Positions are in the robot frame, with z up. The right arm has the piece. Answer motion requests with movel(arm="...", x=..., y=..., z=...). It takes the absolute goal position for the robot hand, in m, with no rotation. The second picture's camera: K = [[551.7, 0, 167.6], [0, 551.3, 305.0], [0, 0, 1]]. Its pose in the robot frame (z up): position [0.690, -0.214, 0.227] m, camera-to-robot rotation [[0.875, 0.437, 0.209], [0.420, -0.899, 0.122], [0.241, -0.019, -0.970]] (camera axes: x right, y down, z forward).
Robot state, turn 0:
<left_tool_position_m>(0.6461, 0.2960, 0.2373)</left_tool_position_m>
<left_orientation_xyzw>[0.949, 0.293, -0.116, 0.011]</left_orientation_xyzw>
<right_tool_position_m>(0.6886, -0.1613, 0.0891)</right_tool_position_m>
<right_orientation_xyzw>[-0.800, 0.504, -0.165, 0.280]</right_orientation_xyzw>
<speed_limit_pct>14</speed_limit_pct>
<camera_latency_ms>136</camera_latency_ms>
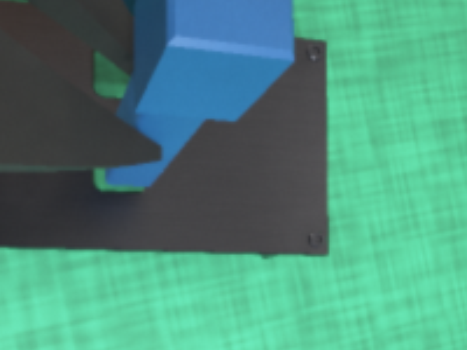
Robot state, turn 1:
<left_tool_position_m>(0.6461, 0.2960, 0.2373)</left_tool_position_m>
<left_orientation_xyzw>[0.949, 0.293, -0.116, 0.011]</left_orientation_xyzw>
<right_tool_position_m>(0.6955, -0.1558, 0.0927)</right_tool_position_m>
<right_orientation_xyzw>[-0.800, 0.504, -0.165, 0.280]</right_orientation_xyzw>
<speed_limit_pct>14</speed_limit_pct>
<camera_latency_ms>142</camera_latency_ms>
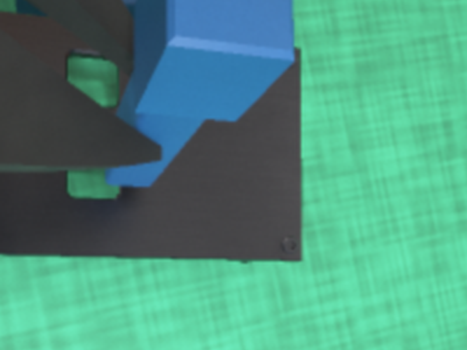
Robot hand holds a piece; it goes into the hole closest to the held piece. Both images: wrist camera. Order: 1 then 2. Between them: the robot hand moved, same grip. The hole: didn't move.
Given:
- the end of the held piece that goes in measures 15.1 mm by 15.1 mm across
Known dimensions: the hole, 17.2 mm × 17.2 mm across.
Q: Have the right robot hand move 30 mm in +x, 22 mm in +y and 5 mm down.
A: movel(arm="right", x=0.7255, y=-0.1338, z=0.0877)
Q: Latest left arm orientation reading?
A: [0.949, 0.293, -0.116, 0.011]
